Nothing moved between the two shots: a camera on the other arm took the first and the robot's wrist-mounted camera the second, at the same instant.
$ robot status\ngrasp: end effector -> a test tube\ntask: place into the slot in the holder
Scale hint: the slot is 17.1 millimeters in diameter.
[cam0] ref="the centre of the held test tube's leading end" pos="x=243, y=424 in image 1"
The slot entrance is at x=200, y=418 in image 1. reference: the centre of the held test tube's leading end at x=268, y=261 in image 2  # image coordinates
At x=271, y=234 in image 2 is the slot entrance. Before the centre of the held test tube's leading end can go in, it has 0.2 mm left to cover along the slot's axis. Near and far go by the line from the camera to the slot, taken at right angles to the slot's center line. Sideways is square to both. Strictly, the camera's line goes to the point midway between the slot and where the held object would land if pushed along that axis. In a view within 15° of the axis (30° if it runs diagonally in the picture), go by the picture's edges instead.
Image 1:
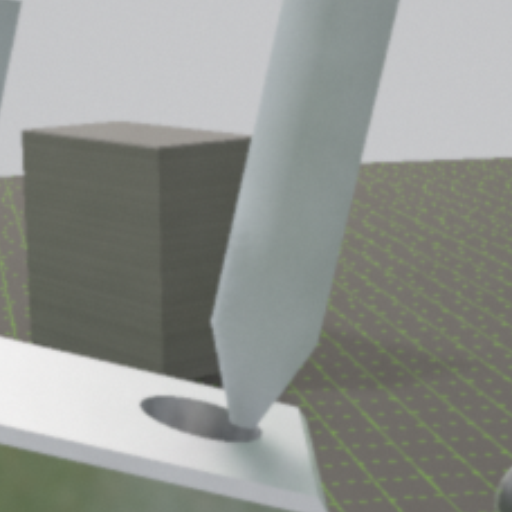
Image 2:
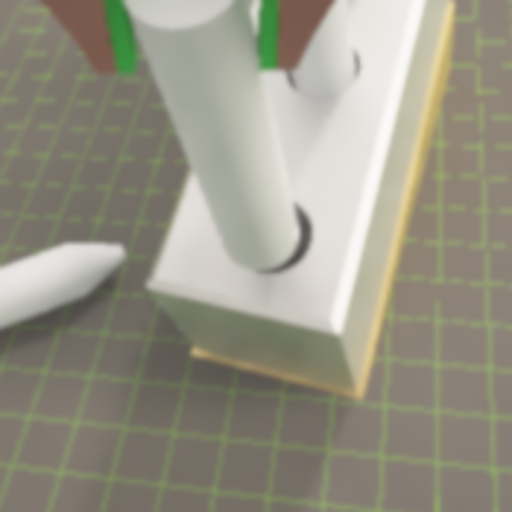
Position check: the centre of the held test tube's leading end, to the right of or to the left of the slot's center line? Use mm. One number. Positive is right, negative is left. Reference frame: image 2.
-2.8
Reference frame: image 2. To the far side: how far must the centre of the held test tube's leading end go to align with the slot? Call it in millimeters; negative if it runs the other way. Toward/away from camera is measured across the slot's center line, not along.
5.2
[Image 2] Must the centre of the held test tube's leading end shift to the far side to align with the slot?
yes
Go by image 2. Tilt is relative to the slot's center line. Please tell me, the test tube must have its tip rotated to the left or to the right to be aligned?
To the right.
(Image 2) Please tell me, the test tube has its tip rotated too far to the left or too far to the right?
Too far to the left.
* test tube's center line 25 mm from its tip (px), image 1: x=284, y=245
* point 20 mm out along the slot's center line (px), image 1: x=237, y=276
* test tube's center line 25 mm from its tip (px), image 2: x=251, y=207
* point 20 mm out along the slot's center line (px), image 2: x=254, y=192
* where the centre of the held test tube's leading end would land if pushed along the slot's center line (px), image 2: x=268, y=261
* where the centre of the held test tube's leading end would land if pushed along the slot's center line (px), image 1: x=242, y=425
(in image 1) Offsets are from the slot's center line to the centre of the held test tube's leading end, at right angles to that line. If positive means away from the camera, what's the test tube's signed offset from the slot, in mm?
+1.5 mm
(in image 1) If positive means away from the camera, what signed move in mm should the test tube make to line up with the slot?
-1.5 mm
